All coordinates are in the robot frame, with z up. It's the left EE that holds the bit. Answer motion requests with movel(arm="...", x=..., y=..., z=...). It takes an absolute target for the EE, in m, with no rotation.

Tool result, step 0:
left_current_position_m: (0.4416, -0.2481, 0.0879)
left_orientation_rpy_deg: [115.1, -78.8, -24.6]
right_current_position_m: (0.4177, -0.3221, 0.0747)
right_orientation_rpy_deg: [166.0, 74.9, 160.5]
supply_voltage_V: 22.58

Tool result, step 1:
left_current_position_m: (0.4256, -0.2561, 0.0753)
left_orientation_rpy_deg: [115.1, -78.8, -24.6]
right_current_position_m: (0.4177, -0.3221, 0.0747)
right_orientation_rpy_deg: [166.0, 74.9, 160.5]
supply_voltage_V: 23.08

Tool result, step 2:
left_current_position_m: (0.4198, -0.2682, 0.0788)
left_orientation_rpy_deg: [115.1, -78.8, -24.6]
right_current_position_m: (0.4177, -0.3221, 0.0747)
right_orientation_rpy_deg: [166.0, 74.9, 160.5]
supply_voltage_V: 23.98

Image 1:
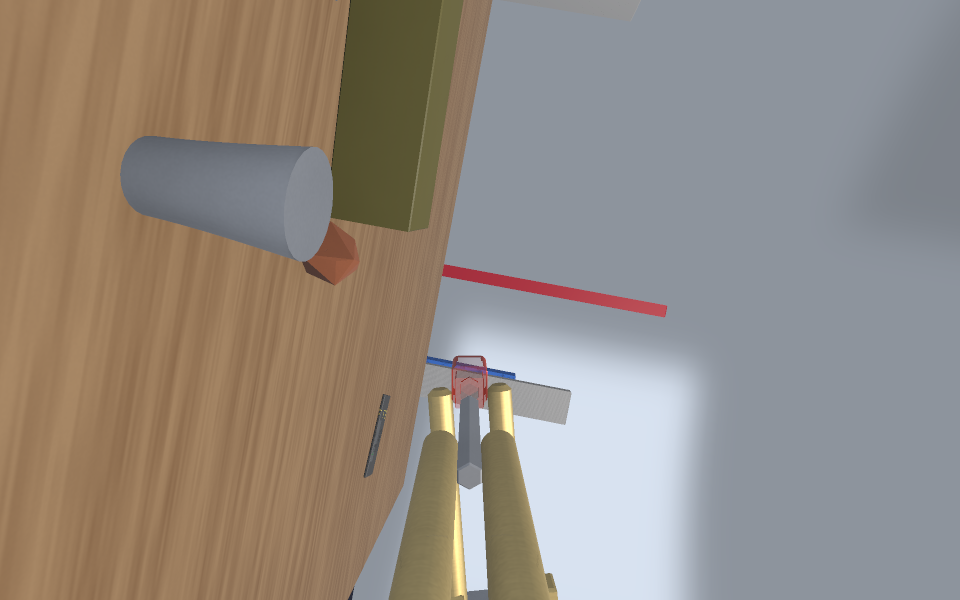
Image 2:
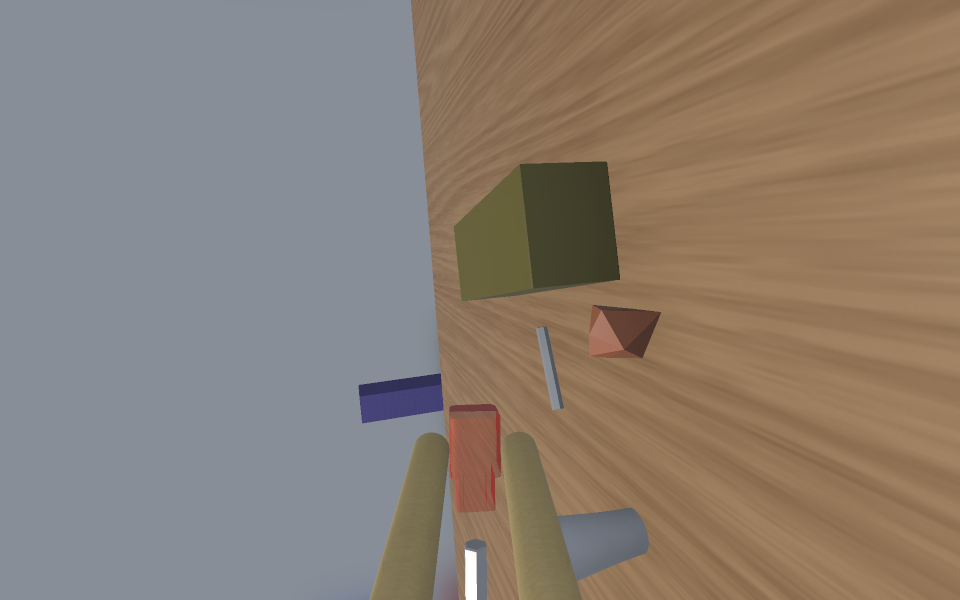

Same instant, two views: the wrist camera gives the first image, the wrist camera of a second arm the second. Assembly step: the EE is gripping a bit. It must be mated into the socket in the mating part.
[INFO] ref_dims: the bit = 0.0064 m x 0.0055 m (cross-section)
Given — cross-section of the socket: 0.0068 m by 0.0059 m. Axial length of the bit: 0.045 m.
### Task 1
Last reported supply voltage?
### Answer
23.98 V
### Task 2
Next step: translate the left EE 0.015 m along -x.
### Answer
movel(arm="left", x=0.4048, y=-0.2682, z=0.0788)
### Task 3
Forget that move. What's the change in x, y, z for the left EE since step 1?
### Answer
(-0.0058, -0.0121, 0.0035)
